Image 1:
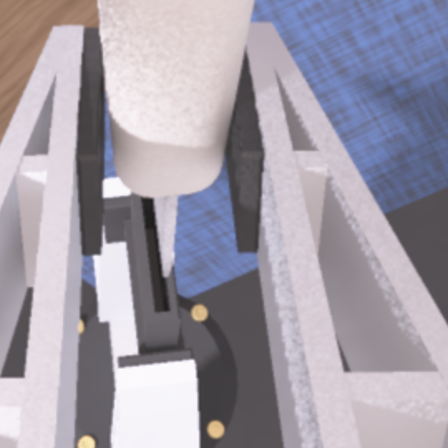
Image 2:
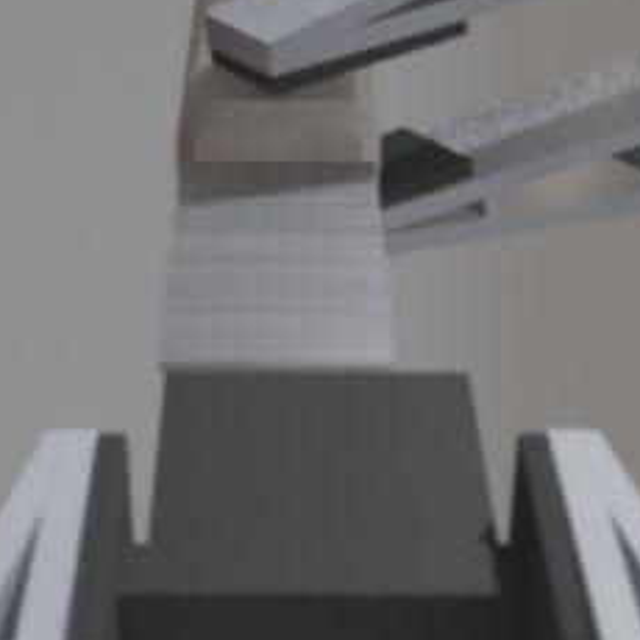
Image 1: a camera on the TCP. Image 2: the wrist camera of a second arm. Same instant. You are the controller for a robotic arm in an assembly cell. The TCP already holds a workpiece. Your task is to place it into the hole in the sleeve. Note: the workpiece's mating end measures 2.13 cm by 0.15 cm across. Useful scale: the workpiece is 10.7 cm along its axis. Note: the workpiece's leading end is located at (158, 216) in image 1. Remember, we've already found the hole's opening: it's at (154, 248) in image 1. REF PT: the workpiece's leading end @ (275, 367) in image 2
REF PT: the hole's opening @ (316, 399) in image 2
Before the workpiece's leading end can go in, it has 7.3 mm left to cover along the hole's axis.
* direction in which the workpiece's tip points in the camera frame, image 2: [0.00, 0.57, -0.82]
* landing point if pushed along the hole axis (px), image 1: (157, 228)
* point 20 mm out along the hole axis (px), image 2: (312, 292)

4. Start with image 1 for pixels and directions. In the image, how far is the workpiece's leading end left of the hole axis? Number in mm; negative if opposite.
0
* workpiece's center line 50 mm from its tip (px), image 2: (278, 148)

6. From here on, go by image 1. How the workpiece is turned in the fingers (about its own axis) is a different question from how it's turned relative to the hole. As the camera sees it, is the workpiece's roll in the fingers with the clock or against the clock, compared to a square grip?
against the clock

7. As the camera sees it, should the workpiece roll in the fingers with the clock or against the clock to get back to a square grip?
with the clock
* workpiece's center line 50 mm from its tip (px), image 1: (162, 103)

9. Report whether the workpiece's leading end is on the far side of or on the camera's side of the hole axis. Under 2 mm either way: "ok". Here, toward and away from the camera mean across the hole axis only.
far side

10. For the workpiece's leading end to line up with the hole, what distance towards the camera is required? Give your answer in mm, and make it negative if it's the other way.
4
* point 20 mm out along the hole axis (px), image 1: (156, 214)
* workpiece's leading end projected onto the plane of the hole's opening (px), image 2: (275, 409)

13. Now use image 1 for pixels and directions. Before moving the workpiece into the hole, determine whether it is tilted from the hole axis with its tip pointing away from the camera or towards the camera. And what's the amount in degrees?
0°

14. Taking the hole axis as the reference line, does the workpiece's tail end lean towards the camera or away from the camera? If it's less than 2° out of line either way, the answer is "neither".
neither

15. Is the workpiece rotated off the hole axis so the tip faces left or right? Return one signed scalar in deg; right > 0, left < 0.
0

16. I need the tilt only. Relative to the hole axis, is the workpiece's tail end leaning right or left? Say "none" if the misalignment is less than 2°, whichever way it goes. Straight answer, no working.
none
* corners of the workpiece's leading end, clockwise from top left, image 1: (149, 158), (153, 158), (168, 276), (163, 277)
